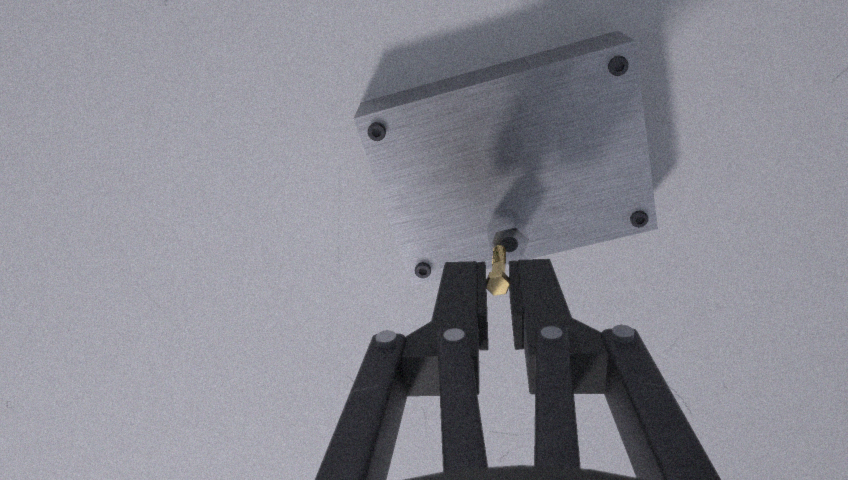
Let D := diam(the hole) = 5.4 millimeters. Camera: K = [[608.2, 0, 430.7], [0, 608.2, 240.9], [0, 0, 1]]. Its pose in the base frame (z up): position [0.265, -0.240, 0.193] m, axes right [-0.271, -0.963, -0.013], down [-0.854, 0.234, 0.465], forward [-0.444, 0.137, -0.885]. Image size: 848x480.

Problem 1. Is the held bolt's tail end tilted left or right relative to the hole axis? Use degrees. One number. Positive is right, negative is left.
-5.9

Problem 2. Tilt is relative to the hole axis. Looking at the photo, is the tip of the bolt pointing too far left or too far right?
It's pointing too far right.

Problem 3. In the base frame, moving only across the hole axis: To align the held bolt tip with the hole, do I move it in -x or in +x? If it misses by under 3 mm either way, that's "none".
none

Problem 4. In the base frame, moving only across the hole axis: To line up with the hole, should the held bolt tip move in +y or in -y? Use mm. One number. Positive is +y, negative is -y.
-3.3

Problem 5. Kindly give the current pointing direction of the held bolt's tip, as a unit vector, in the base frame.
[-0.06, -0.10, -0.99]

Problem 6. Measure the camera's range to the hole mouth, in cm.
18.5 cm

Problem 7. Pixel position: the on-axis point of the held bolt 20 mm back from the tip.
(497, 283)

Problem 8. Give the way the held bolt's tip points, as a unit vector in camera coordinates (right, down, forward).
[0.12, -0.44, 0.89]

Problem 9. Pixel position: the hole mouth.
(509, 244)

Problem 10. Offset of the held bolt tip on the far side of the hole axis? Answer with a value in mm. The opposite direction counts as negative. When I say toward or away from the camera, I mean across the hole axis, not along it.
1.2

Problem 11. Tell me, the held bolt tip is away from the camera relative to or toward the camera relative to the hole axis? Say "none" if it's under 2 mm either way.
none

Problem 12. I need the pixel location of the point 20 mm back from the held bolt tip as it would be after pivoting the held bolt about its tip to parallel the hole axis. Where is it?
(505, 285)

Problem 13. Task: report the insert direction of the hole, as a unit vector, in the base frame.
[0.00, 0.00, -1.00]

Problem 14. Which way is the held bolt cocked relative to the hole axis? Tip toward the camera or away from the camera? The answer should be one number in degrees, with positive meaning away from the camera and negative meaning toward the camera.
3.0

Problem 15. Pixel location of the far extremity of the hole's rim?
(510, 252)

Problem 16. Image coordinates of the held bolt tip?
(499, 250)

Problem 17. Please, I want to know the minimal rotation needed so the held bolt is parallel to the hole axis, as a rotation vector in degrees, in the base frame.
[6, -3, 0]

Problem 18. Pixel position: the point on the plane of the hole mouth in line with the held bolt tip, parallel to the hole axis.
(499, 249)

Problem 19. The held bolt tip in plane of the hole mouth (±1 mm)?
Yes

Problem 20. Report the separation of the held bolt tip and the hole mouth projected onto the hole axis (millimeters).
0.4 mm
